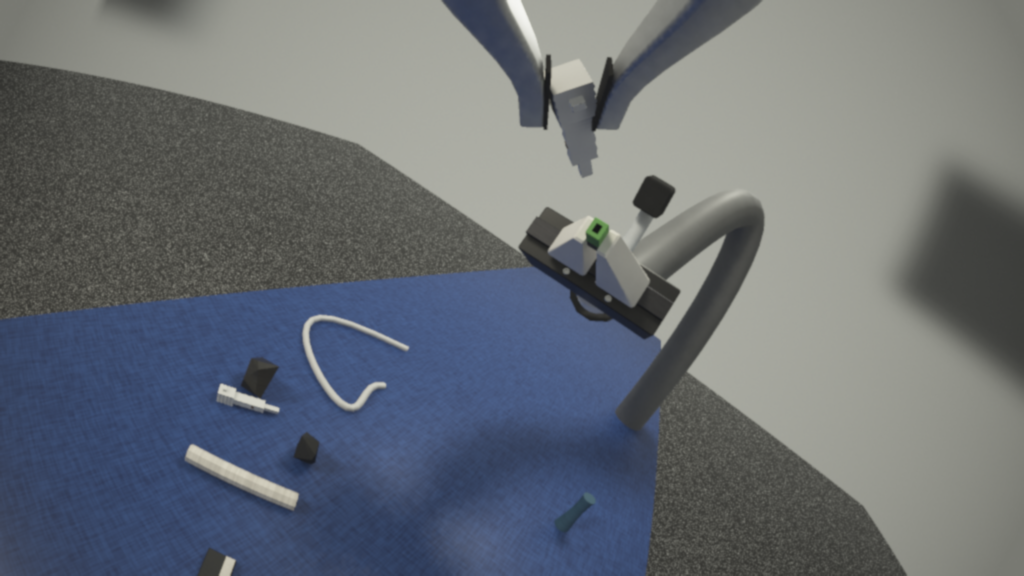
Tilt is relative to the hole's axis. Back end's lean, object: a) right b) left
b

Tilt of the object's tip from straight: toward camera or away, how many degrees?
Toward, 3°

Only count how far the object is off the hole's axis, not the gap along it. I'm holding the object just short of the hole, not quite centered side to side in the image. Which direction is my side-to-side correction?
Rightward.

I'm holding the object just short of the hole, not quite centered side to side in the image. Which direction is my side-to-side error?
Leftward.

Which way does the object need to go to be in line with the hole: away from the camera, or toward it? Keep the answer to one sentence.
It needs to go toward the camera.

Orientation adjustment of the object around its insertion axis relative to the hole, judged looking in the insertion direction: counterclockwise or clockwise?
counterclockwise

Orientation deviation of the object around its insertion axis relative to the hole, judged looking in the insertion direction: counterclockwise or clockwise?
clockwise
